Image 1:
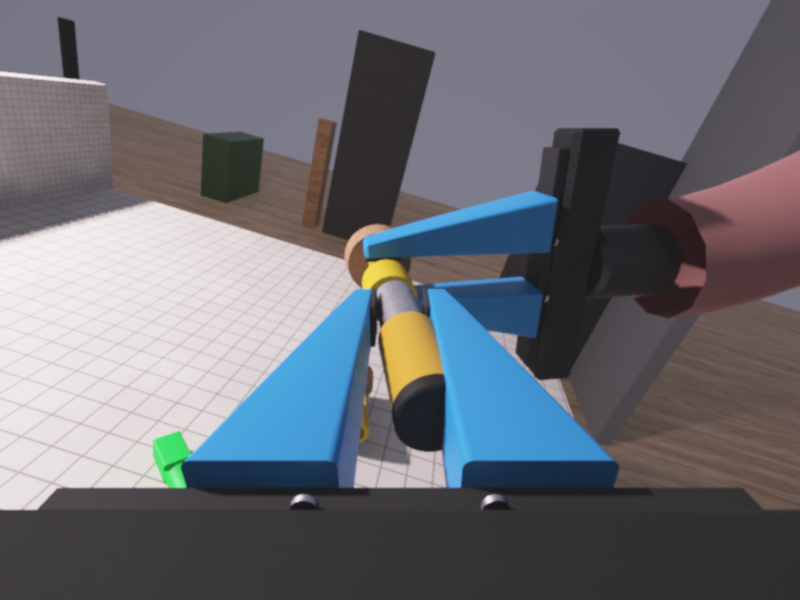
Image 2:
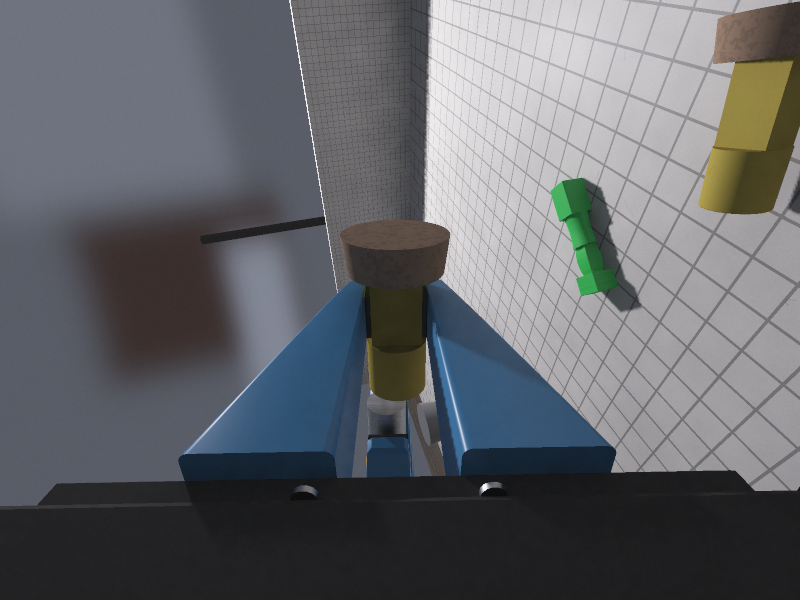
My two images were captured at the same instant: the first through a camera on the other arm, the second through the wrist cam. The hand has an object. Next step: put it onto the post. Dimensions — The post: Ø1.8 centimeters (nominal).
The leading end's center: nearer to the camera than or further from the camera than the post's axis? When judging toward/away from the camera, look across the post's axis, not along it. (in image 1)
further
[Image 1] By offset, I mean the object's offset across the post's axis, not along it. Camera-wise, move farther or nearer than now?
Nearer
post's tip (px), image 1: (394, 299)
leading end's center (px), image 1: (391, 300)
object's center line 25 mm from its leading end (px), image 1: (385, 281)
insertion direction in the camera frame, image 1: [0.15, 0.40, -0.90]
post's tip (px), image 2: (386, 401)
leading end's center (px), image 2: (397, 383)
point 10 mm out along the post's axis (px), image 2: (385, 383)
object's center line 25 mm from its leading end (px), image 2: (396, 335)
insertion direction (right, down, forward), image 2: [0.01, 0.90, 0.43]
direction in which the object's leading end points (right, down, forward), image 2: [0.01, 0.90, 0.43]
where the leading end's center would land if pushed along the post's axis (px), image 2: (397, 401)
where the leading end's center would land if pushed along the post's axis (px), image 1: (395, 309)
